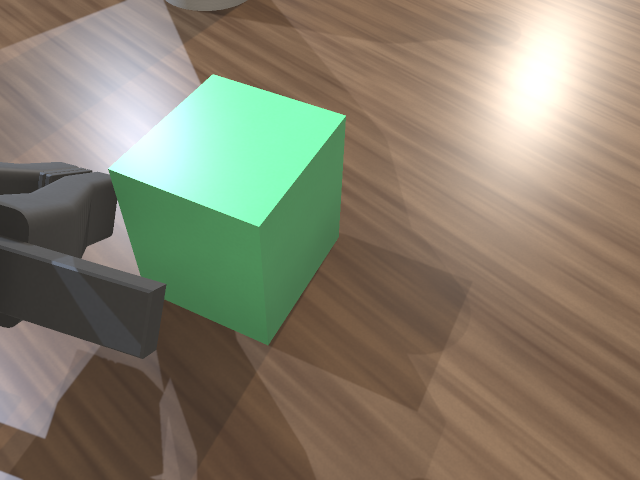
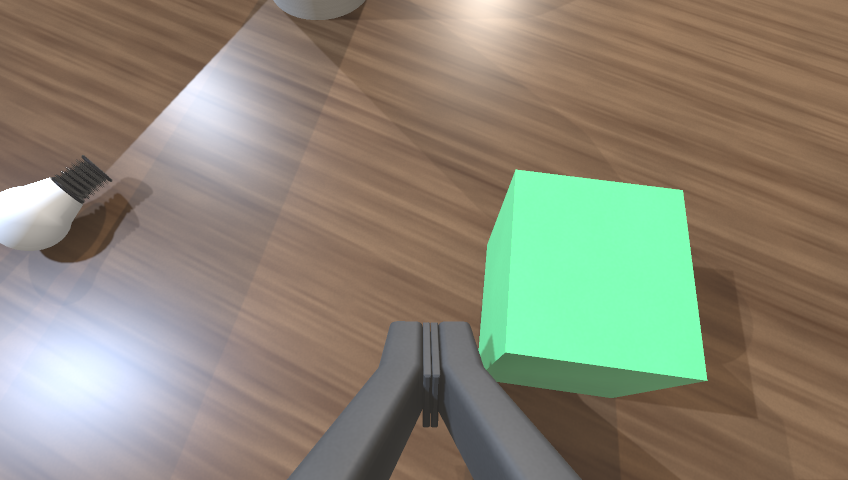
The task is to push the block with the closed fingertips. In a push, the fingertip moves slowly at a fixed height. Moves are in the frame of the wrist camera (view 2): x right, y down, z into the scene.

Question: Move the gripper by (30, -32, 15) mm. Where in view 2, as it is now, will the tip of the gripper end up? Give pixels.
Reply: (520, 237)

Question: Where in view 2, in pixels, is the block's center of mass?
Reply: (568, 294)

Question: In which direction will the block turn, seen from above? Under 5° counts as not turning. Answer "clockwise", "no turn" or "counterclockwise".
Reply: clockwise
